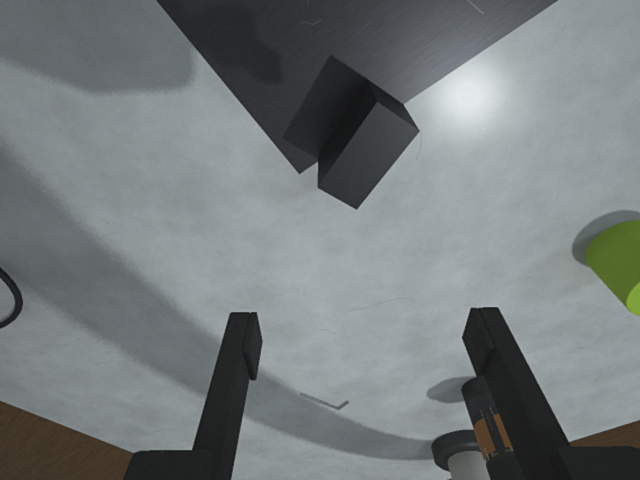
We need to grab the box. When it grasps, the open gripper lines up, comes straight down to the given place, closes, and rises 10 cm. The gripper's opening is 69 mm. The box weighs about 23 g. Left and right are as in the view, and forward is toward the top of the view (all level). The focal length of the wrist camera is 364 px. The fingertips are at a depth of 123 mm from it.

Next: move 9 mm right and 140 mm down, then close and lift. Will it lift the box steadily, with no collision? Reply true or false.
true
